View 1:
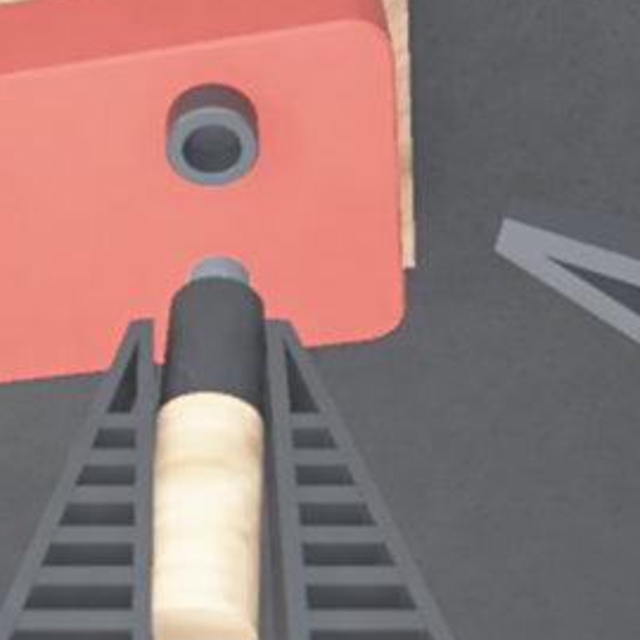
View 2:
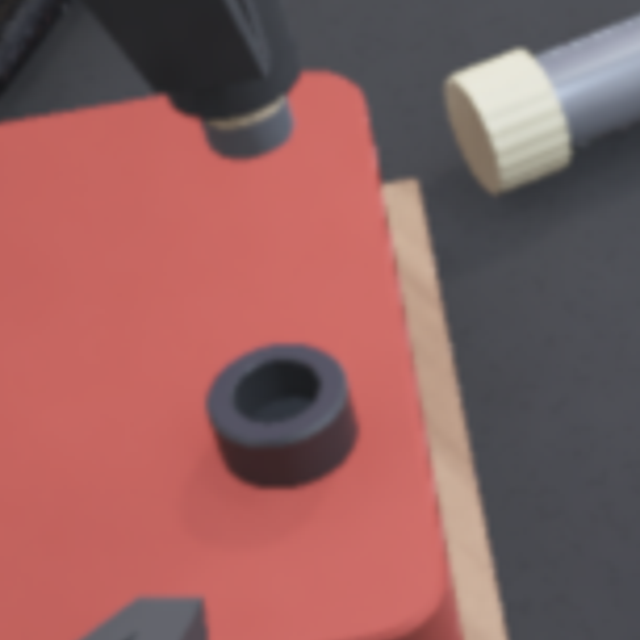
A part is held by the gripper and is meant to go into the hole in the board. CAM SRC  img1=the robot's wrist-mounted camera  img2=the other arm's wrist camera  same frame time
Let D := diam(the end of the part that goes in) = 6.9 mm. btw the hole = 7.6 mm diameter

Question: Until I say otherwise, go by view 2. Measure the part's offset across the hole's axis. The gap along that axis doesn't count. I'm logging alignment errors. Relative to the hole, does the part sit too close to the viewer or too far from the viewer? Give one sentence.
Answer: It sits too close to the viewer.
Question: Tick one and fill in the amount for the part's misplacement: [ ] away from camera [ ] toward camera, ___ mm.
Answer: Toward camera, 1.6 mm
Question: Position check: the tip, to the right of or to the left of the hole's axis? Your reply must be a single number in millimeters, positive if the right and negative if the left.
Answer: +3.5
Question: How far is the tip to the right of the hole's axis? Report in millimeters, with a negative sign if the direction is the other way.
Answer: +3.5
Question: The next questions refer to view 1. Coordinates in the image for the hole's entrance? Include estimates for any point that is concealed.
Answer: (212,150)
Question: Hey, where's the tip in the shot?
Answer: (219,276)
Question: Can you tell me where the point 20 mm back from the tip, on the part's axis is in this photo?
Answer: (209,422)
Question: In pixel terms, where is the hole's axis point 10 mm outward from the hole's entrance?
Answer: (212,199)
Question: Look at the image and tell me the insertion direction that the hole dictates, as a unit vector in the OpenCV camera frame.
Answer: [0.02, -0.75, 0.67]
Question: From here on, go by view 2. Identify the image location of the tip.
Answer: (251,134)
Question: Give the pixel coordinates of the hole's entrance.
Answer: (275,390)
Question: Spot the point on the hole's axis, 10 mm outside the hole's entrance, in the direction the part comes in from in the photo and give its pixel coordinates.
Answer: (252,306)
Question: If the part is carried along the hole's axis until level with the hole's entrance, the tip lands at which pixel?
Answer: (320,392)
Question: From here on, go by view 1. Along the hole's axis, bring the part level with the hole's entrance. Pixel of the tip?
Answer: (217,125)
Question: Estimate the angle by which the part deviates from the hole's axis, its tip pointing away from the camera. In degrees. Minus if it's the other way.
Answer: -3
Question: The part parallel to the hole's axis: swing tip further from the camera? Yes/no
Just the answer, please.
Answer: yes
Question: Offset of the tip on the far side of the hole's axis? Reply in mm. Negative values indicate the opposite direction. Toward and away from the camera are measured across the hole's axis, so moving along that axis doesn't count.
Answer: -3.8
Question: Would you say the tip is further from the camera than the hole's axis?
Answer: no
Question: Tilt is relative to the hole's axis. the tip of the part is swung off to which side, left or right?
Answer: right
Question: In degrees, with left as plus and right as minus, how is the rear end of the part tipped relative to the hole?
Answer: +3°
